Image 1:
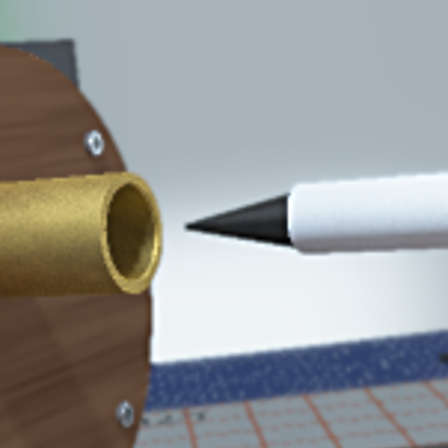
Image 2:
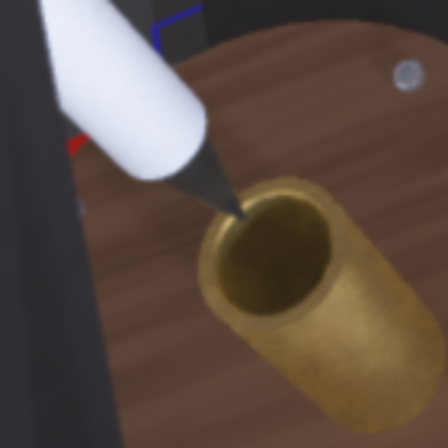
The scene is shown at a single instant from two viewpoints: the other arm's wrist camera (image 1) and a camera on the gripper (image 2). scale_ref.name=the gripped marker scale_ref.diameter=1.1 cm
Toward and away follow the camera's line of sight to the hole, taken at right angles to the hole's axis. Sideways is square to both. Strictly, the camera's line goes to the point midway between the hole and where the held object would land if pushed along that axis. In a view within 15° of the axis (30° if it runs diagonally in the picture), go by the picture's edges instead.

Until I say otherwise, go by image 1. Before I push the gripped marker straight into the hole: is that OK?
Yes. It's lined up and straight, so slide it straight in.
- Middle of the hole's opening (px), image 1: (132, 232)
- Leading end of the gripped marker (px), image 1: (184, 227)
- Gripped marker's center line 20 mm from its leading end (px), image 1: (296, 220)
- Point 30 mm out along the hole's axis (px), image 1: (296, 222)
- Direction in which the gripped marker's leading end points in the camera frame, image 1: [-0.83, 0.10, 0.55]
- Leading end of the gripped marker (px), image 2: (241, 216)
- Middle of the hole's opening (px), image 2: (271, 252)
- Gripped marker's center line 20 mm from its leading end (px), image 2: (164, 137)
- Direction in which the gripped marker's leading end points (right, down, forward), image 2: [0.45, 0.59, 0.67]
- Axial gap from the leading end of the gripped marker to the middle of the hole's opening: 10 mm
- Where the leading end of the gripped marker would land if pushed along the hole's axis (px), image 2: (277, 253)
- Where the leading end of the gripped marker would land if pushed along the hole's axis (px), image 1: (130, 230)
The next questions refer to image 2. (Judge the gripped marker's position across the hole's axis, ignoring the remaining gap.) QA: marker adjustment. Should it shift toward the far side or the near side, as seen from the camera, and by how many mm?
Far side, 1 mm
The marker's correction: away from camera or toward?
Away from the camera.
